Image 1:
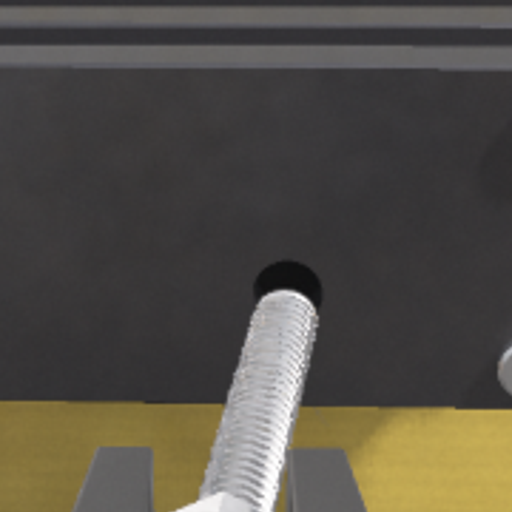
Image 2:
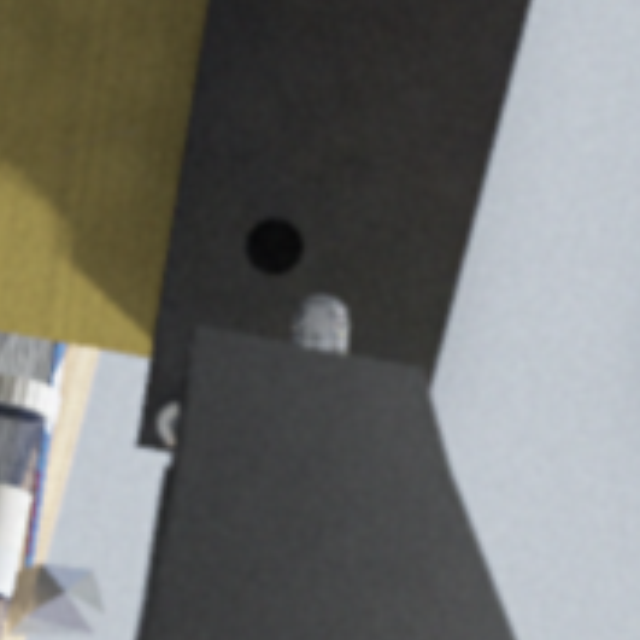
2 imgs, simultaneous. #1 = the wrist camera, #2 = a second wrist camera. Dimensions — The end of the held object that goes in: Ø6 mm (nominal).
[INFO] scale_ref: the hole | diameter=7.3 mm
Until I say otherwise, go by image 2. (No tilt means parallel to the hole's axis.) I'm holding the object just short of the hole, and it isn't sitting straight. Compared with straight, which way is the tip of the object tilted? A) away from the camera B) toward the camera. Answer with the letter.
A

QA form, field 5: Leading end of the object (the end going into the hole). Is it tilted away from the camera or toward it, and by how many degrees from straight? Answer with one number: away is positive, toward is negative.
4.8°

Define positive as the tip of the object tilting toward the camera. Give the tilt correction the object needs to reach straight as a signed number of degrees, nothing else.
4.8

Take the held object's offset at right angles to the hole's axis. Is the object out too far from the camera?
Yes

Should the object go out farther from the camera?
No

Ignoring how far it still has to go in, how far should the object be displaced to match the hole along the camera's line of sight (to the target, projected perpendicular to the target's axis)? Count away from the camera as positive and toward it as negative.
-1.3 mm

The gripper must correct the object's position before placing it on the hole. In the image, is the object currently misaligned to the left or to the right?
To the right

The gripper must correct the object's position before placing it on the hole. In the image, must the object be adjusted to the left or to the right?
To the left
